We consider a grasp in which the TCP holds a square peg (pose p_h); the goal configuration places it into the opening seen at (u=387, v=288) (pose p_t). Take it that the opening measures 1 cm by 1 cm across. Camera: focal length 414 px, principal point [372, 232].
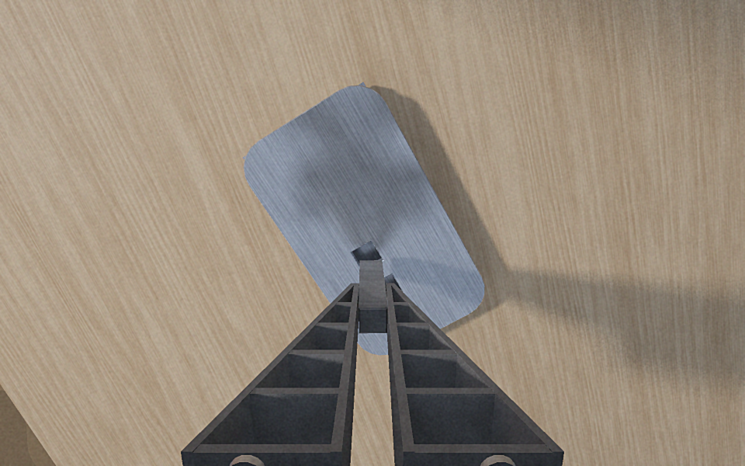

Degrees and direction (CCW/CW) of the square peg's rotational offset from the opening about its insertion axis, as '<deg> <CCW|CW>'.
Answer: 30.5 CW

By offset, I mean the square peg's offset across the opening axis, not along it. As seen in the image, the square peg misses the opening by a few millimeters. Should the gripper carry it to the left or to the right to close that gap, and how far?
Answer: To the right, 6.1 mm

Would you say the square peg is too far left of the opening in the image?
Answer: Yes

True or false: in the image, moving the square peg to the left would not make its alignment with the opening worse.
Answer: False

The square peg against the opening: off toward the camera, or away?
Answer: toward the camera
